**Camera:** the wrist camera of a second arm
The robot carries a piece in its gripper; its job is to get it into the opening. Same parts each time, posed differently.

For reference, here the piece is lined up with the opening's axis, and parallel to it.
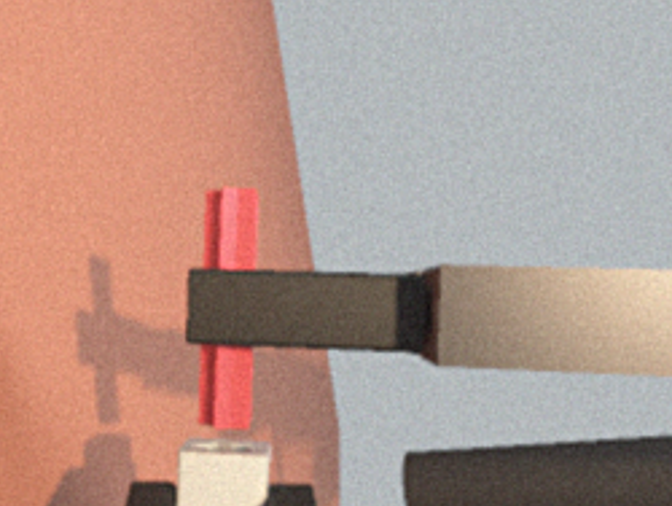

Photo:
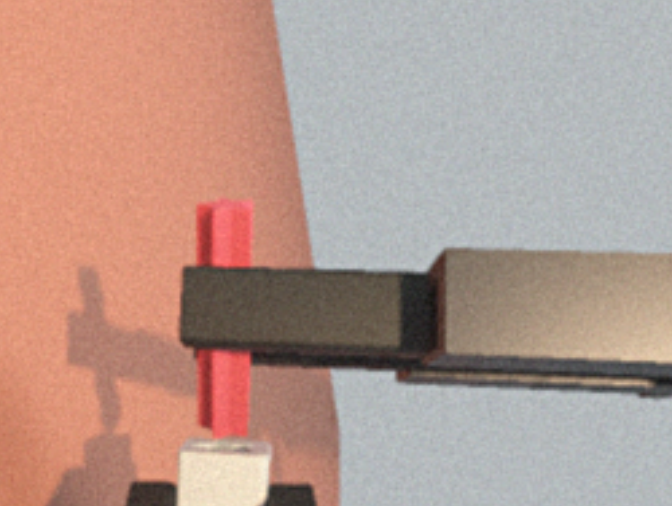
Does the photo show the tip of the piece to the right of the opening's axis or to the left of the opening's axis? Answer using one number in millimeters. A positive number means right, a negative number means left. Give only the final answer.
-0.2
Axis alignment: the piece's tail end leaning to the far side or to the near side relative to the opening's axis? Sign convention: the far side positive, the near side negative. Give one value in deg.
-20.2

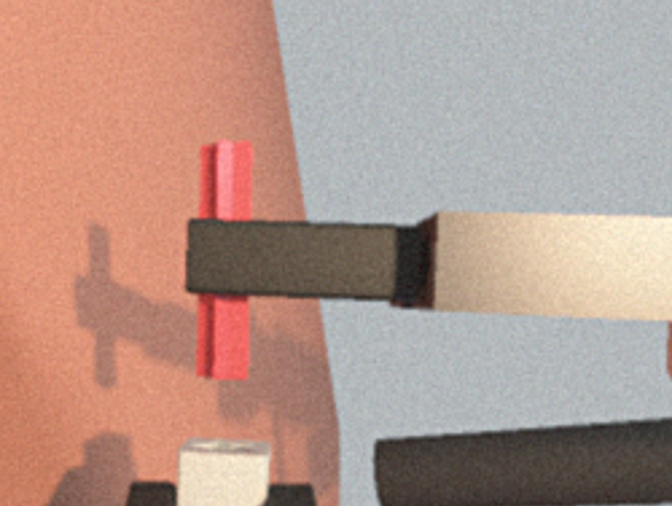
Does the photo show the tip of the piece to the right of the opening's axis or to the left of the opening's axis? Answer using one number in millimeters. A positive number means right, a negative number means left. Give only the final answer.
-0.8
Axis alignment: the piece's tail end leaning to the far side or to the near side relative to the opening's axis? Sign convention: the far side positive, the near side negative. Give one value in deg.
-0.2

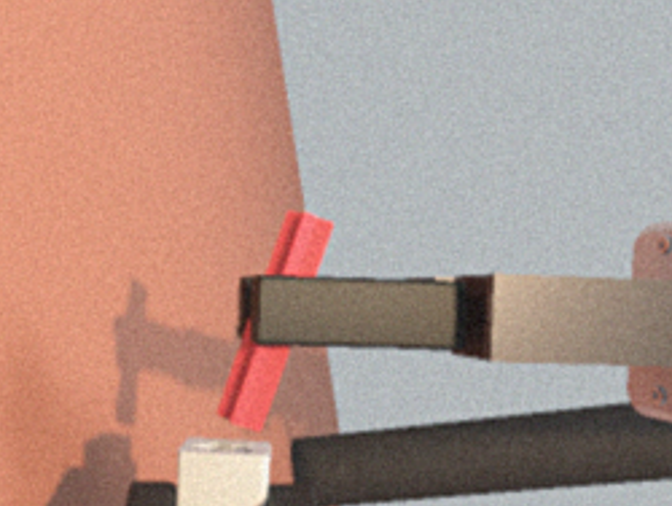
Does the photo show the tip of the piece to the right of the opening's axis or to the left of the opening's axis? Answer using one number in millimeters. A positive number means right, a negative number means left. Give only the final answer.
3.2
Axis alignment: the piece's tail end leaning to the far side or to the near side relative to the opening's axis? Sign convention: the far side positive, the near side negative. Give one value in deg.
1.4

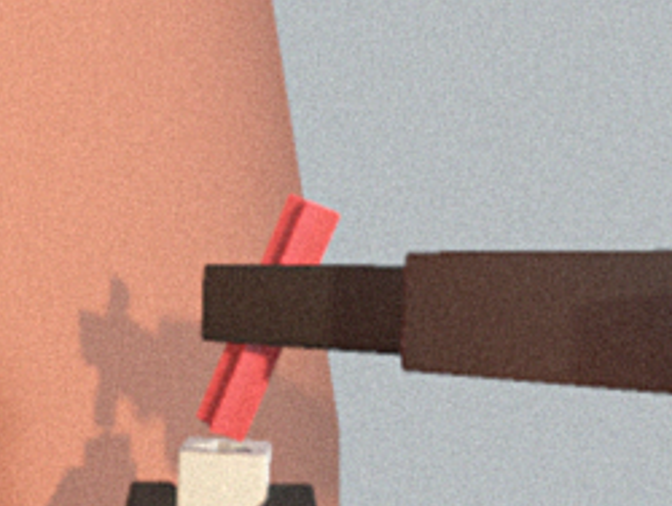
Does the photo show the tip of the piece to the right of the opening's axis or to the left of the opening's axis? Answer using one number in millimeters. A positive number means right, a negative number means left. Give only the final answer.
-0.9
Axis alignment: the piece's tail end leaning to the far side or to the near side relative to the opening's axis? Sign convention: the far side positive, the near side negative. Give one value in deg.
-7.3

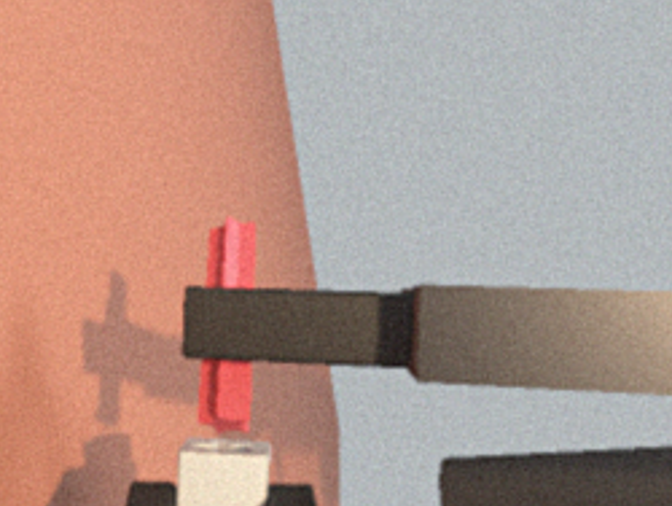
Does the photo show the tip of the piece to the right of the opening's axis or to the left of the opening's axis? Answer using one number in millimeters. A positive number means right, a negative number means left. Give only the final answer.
-0.1
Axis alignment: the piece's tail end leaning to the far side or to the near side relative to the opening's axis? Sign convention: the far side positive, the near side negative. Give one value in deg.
30.2
